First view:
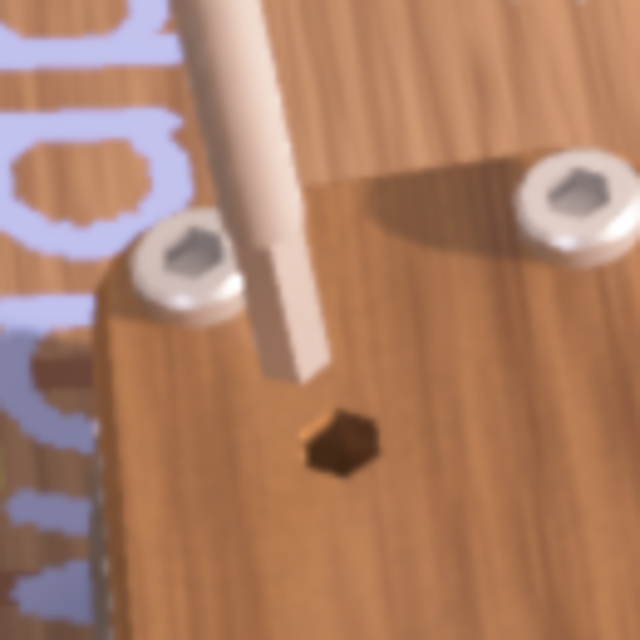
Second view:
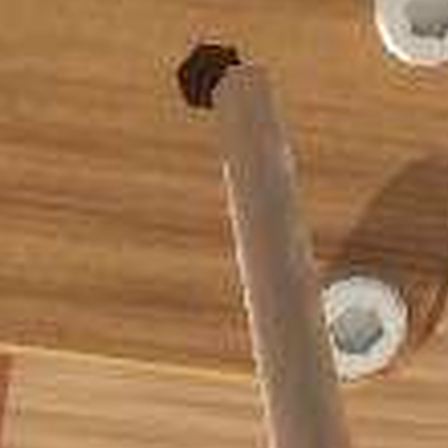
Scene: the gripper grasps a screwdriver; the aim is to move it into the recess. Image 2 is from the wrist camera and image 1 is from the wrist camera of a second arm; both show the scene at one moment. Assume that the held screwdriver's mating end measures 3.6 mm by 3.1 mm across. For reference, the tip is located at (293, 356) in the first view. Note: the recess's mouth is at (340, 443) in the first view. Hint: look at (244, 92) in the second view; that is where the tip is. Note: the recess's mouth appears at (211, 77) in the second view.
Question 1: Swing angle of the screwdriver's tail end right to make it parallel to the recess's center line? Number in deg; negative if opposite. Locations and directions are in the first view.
0
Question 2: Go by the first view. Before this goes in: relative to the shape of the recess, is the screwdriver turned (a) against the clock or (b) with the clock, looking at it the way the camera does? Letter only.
a
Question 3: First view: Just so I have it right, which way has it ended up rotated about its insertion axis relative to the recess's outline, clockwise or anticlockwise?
Anticlockwise
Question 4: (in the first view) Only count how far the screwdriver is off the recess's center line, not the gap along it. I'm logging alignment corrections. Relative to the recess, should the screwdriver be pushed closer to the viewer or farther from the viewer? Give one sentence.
It should be pushed closer to the viewer.
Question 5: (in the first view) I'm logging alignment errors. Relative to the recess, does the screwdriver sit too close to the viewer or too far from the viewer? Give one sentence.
It sits too far from the viewer.
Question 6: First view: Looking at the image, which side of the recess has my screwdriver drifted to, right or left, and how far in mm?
Left, 1.3 mm
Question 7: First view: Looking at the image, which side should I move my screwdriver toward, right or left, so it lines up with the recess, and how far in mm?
Right, 1.3 mm
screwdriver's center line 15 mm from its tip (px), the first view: (245, 141)
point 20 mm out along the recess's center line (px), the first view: (281, 163)
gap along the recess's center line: 5.3 mm
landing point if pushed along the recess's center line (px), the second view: (237, 55)
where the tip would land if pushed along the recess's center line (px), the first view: (308, 427)
